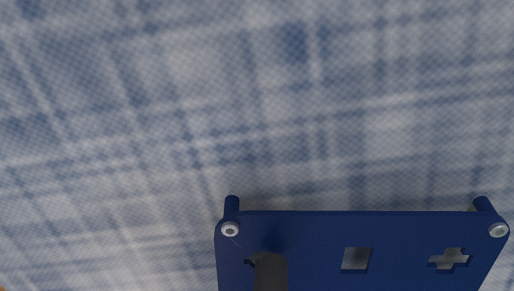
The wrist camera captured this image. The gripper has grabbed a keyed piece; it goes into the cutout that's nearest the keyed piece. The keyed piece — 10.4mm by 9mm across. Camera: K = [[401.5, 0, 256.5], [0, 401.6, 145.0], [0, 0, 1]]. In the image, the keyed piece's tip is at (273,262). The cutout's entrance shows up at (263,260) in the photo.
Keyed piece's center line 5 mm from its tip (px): (273,275)
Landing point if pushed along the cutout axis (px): (273,253)
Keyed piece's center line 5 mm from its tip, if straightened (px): (274,275)
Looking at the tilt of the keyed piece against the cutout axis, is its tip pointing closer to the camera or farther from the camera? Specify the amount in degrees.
0°
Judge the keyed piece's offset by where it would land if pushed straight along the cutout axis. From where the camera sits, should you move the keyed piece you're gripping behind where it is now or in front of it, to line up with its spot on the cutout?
Behind
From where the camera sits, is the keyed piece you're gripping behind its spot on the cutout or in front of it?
In front
